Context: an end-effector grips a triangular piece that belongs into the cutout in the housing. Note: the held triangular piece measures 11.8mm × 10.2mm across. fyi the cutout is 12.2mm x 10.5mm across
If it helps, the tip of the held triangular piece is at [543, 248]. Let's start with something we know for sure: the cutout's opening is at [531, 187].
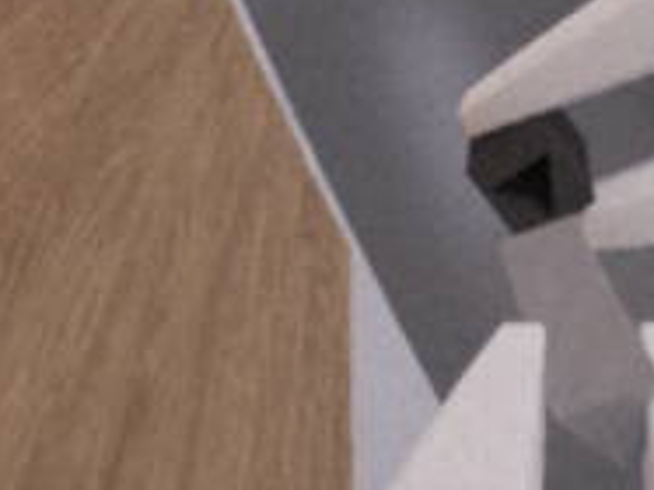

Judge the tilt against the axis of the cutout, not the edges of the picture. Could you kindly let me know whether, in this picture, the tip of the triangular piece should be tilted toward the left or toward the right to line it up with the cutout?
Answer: The tip should be tilted toward the right.

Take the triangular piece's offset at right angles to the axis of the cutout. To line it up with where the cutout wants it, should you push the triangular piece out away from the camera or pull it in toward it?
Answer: Pull in

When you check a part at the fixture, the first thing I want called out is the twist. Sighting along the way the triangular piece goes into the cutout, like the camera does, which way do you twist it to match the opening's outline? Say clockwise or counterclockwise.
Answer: counterclockwise

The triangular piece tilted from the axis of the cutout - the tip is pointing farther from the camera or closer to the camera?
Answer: Farther

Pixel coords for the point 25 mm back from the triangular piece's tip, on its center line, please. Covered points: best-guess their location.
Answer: [569, 311]

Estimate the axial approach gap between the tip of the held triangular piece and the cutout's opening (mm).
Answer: 21.4

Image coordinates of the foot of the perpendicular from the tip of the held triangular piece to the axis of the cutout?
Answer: [533, 237]

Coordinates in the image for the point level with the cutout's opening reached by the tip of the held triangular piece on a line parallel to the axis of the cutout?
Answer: [539, 197]

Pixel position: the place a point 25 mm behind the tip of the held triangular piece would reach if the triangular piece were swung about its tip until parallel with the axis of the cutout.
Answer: [547, 325]
